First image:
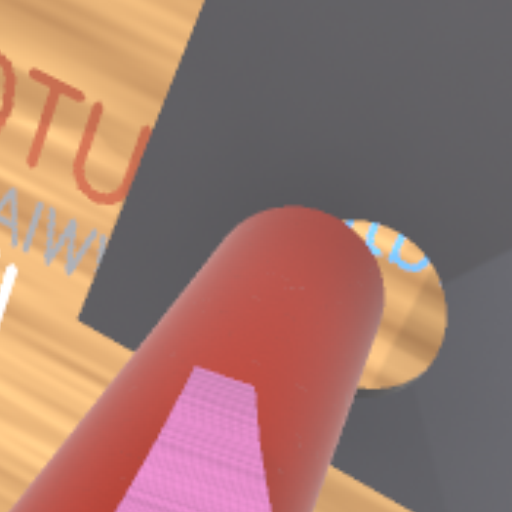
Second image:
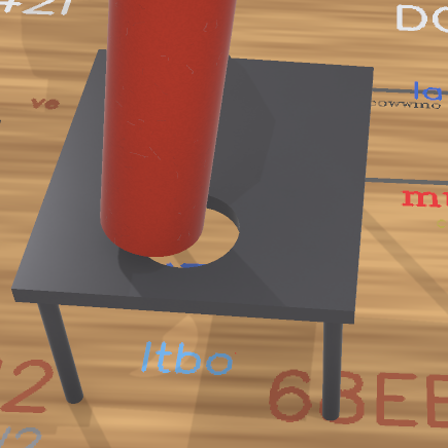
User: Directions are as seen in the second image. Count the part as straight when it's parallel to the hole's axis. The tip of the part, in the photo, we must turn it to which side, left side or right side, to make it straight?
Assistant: right
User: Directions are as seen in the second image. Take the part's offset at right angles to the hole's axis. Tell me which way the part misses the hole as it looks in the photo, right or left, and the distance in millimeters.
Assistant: Left, 8.9 millimeters
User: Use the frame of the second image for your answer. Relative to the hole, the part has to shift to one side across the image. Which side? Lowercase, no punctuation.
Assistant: right
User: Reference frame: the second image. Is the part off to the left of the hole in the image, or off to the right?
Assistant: It's off to the left.
